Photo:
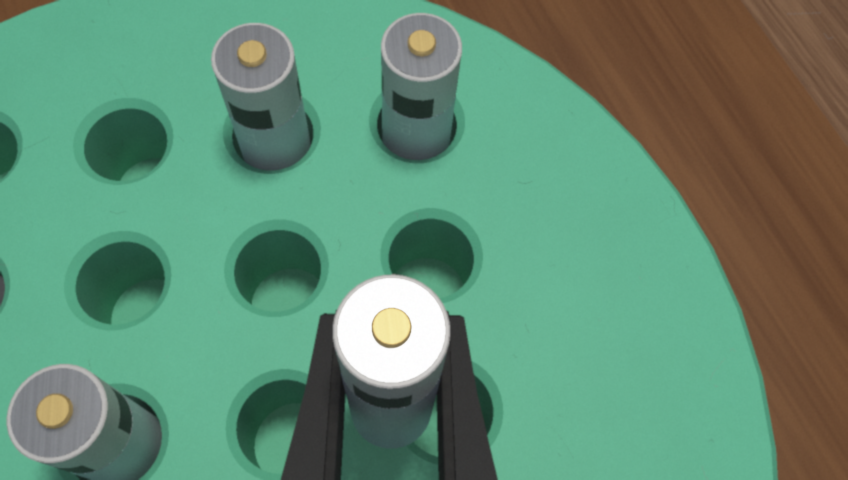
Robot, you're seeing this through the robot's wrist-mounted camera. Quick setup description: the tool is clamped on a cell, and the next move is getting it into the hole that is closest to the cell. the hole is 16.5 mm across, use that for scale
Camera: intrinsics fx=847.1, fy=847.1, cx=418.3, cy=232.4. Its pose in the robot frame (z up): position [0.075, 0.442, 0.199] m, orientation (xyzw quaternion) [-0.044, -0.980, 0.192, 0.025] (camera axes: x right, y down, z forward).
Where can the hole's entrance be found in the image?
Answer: [448, 409]
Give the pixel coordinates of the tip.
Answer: [391, 407]
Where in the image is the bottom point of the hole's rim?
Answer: [448, 456]
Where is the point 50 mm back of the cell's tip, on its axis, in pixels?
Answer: [391, 329]
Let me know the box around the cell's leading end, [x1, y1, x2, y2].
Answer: [350, 367, 431, 448]
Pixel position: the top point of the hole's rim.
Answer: [447, 363]
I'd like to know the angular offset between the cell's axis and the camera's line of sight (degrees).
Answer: 11°
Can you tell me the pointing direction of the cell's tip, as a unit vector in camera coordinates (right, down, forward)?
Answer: [-0.03, 0.38, 0.92]
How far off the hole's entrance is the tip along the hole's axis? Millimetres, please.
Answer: Hard to tell when looking along the axis: roughly 0 to 11 mm. A side view would settle it.
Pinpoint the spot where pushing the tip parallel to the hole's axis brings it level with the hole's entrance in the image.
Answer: [391, 409]
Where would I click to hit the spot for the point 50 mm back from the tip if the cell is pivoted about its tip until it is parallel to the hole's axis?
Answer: [392, 330]
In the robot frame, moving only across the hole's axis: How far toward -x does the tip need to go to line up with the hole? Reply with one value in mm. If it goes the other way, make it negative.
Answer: 10.1
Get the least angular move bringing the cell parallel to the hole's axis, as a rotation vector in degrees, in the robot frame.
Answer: [0, 0, 0]
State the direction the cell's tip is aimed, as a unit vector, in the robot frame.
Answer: [0.00, 0.00, -1.00]
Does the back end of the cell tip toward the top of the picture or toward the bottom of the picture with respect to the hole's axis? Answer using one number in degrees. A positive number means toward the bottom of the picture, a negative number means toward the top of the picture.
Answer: 0
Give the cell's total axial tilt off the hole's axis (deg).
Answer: 0°
